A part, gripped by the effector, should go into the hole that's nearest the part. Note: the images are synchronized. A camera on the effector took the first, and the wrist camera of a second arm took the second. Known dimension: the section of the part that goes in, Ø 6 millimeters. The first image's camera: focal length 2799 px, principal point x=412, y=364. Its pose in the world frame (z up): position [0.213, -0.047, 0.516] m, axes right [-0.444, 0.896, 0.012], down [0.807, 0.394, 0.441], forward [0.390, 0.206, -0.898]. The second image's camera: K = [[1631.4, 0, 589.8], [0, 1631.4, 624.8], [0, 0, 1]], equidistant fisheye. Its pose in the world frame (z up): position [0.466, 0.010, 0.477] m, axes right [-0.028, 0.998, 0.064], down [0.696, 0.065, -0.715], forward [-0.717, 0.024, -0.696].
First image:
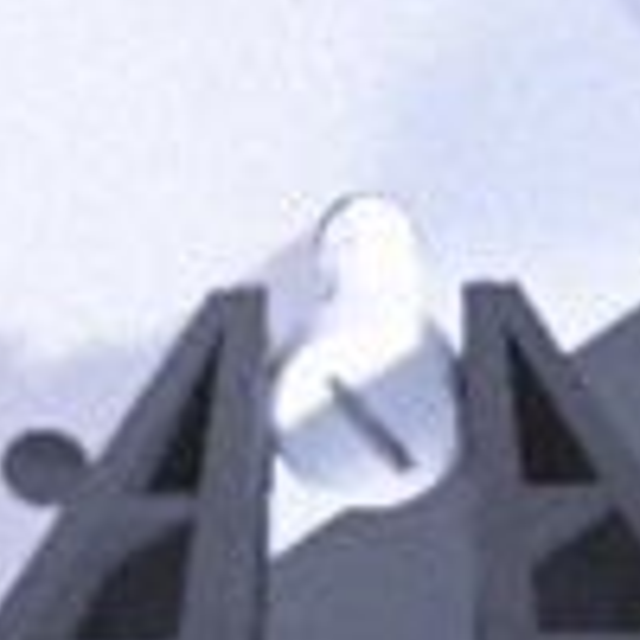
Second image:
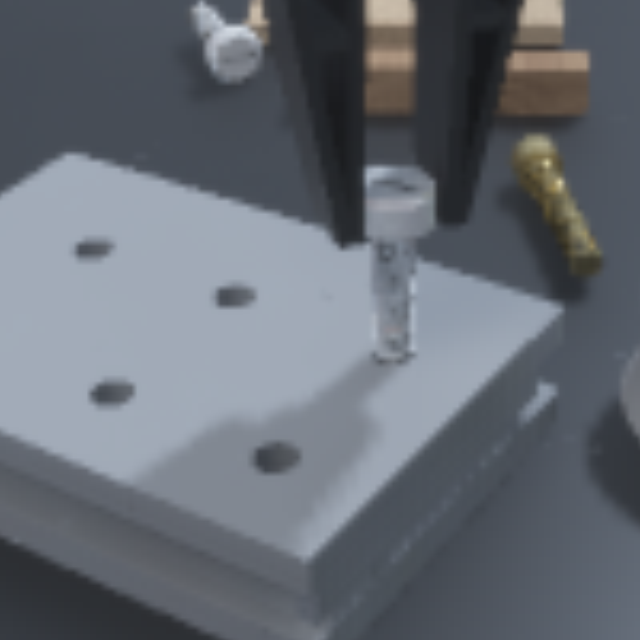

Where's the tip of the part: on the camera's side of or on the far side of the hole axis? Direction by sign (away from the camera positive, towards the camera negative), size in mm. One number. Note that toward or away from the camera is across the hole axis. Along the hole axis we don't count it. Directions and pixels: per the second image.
0
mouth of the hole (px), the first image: x=365, y=238
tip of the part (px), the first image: x=367, y=239
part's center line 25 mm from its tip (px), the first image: x=367, y=412
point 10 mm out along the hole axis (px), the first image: x=364, y=302
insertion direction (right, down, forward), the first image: [-0.01, -0.44, 0.90]
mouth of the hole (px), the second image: x=392, y=351
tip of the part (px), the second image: x=394, y=350
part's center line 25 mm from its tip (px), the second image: x=392, y=194
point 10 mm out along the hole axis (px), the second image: x=392, y=291
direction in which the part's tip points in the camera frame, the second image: [-0.06, 0.71, 0.70]
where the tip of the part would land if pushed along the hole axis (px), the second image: x=394, y=351
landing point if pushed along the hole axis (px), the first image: x=367, y=238
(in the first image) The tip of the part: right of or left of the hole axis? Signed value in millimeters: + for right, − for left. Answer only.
0
